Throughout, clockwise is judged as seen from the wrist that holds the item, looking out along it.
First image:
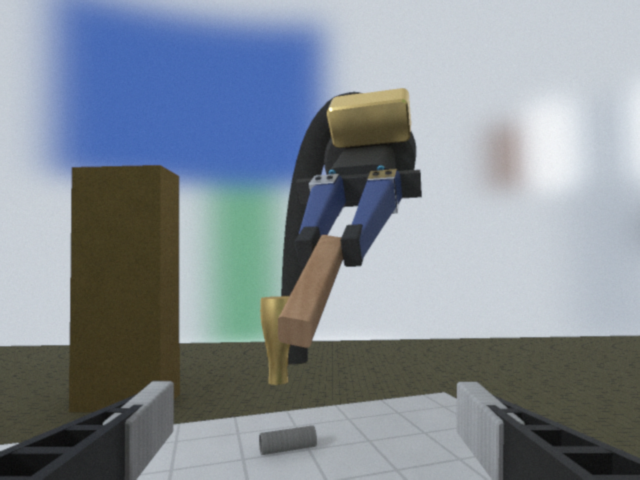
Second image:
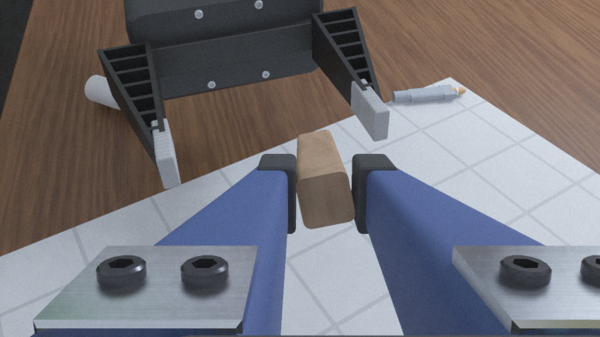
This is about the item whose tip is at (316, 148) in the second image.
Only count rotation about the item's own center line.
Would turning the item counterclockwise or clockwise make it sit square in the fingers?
Clockwise
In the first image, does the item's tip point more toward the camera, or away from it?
Toward
